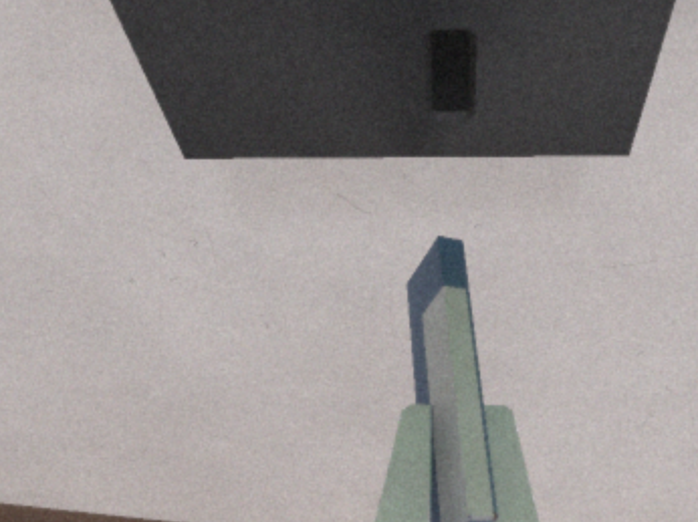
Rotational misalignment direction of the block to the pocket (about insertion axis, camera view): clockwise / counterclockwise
clockwise
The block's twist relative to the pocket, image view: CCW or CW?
CW
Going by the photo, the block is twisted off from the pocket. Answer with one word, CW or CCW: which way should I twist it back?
CCW
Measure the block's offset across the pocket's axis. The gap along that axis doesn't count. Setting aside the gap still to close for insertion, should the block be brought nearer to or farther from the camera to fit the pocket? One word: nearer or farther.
nearer
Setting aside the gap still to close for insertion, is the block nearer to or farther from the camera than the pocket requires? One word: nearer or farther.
farther
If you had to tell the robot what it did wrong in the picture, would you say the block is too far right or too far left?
I'd say it's too far left.
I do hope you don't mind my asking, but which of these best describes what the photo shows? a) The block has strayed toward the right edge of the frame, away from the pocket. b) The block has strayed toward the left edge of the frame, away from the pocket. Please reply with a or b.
b
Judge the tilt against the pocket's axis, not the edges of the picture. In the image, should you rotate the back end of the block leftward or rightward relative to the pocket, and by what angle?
Leftward, 6°
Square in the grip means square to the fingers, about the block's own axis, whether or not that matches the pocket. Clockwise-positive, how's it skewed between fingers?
+25°
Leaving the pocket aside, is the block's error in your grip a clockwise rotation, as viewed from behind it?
Yes
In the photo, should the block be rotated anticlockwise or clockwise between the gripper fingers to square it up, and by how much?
It should be rotated 25° anticlockwise between the fingers.
